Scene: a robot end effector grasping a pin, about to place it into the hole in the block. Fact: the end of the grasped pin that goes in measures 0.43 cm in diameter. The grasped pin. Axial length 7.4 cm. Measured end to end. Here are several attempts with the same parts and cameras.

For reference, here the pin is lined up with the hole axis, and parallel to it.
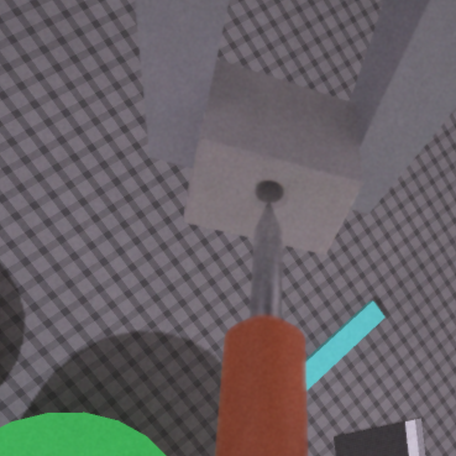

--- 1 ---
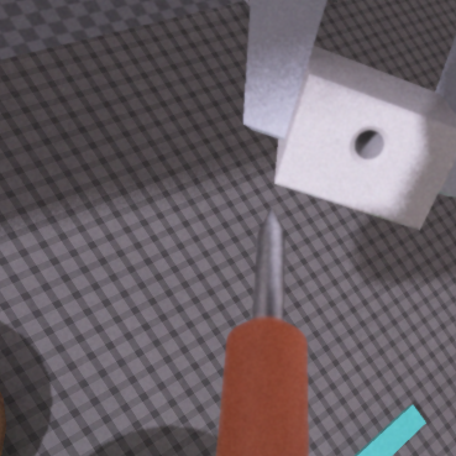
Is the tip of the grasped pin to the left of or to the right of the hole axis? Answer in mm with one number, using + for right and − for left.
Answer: -16.0
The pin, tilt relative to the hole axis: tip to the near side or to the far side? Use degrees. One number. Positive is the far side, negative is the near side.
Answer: -16
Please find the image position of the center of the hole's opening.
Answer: (369, 146)
